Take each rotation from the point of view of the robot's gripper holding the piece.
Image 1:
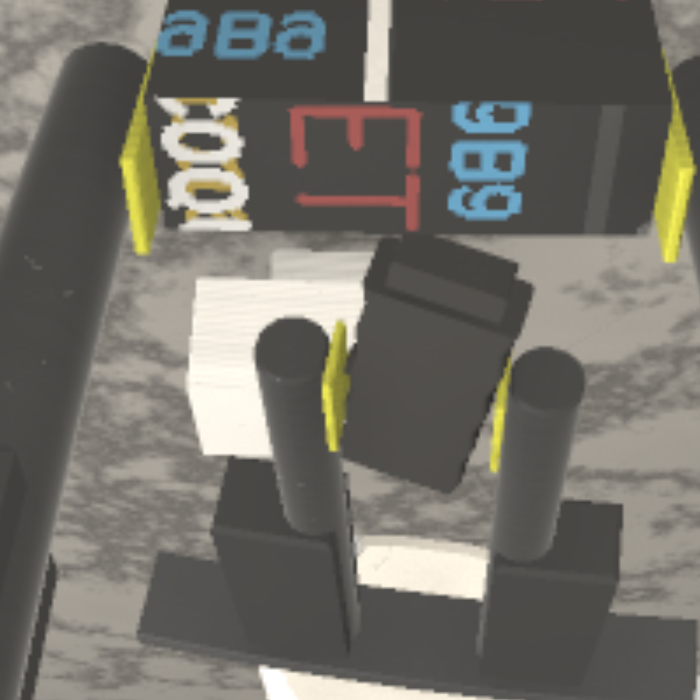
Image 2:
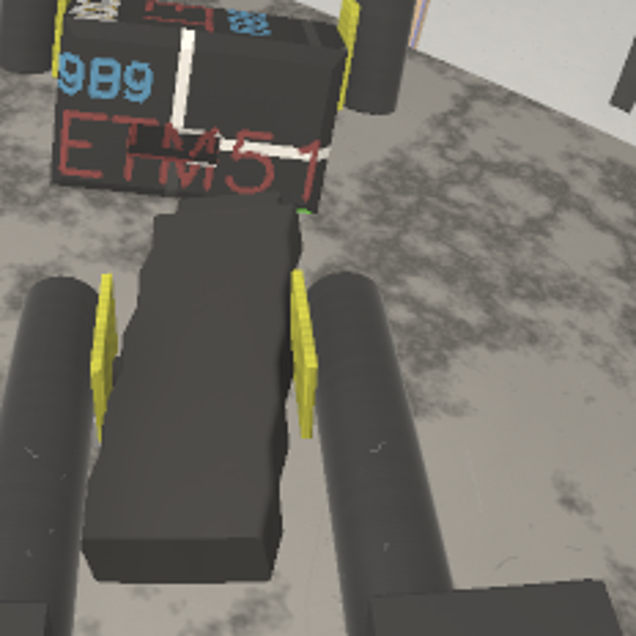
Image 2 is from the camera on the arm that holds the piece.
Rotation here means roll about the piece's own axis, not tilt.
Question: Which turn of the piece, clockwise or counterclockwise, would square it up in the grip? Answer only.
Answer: Clockwise
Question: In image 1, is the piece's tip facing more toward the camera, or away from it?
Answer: Toward
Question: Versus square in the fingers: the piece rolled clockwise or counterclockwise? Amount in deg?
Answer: Counterclockwise, 10 degrees
